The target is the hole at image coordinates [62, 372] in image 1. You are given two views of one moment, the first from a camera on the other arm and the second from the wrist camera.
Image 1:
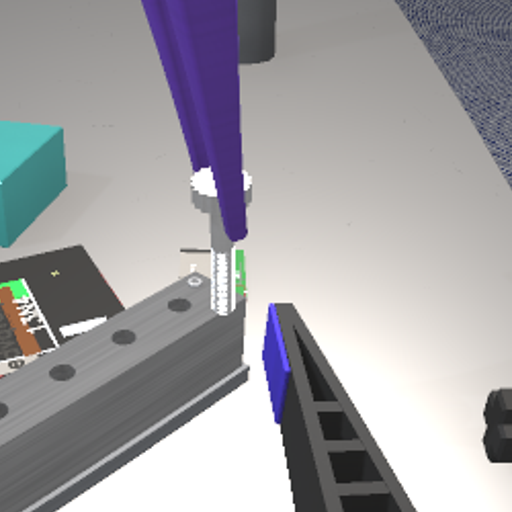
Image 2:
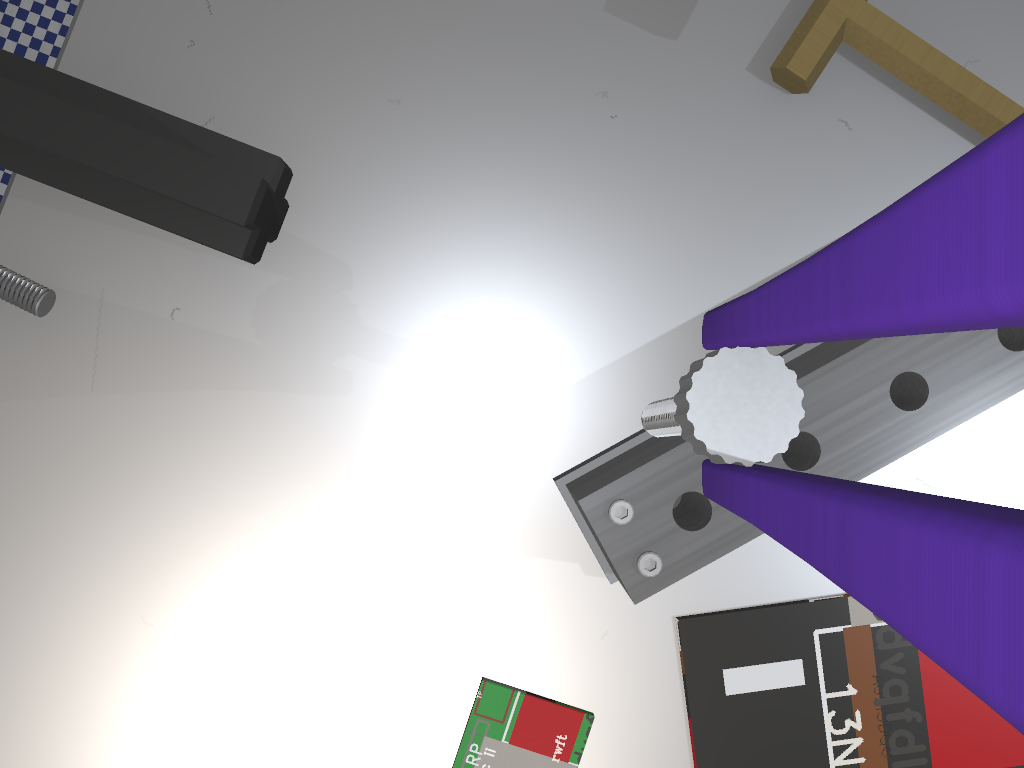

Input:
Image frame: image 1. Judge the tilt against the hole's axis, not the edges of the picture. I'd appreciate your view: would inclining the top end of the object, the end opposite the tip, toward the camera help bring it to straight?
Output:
No
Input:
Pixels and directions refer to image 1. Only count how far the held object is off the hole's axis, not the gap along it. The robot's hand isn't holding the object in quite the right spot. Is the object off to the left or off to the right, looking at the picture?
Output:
It's off to the right.
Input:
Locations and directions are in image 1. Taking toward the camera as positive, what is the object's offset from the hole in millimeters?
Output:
-14.8 mm
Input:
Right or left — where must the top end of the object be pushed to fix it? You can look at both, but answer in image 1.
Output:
It must be pushed to the right.
